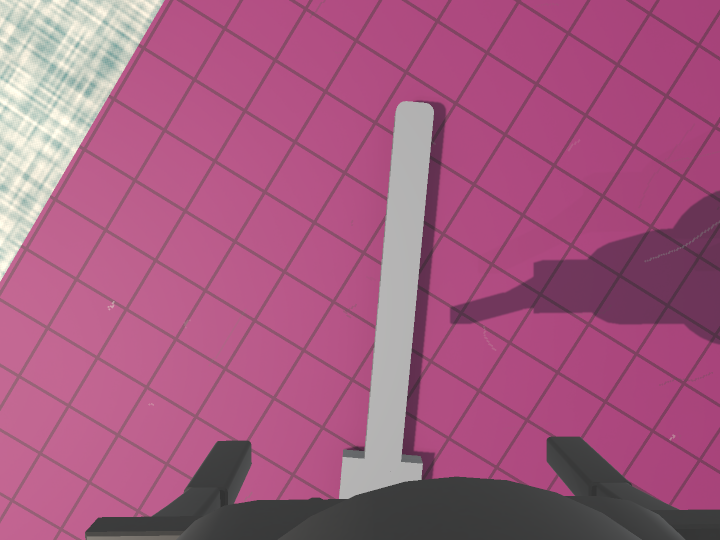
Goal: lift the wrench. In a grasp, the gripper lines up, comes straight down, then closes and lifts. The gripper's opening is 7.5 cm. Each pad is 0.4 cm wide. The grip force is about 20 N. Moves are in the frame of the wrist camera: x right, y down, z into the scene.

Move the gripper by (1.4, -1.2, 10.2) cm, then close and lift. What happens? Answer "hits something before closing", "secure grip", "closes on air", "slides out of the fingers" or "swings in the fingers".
secure grip
